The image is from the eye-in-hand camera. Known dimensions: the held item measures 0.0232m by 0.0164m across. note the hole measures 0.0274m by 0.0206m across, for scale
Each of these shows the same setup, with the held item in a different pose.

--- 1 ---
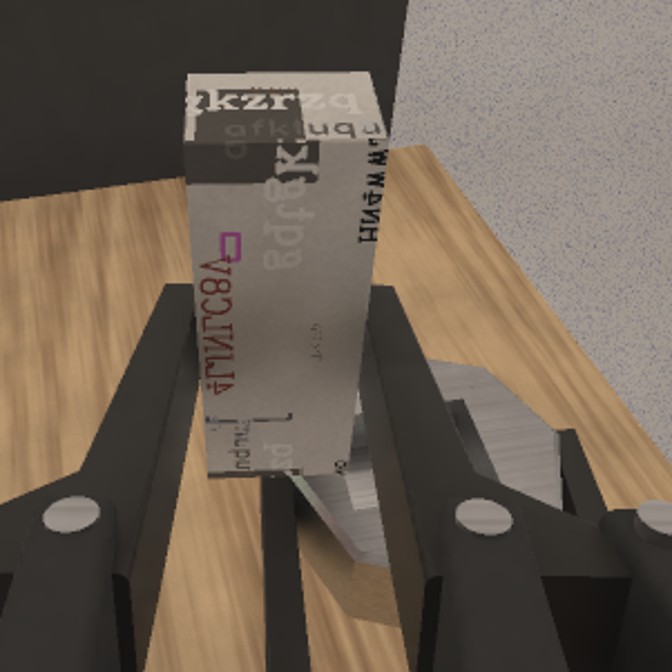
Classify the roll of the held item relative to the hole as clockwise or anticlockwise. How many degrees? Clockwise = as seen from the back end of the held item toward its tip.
Clockwise, 7.0°

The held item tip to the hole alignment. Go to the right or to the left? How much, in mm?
Right, 24.6 mm

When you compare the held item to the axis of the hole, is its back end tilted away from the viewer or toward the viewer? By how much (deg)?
Away, 0.4°

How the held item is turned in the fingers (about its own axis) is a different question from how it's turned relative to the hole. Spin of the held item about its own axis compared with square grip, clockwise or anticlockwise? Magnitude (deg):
Anticlockwise, 3.4°
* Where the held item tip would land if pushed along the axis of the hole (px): [275, 469]
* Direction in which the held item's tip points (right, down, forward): [-0.02, 0.74, 0.67]

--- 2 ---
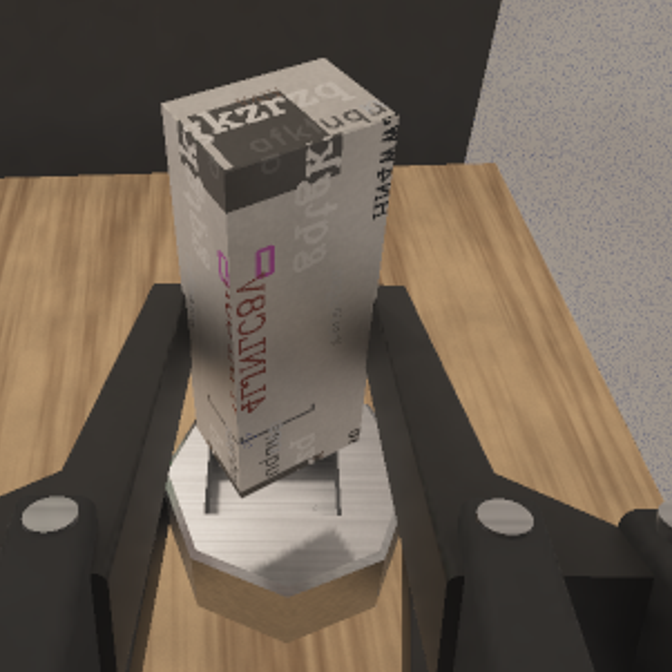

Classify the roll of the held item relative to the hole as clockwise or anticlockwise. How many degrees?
Anticlockwise, 30.4°

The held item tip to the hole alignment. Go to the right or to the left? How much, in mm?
Left, 0.8 mm

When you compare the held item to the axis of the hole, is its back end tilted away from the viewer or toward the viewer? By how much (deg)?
0.0°

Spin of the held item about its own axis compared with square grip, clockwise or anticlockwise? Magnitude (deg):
Anticlockwise, 30.4°
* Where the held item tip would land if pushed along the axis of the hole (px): [277, 516]
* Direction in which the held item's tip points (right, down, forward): [0.00, 0.72, 0.69]
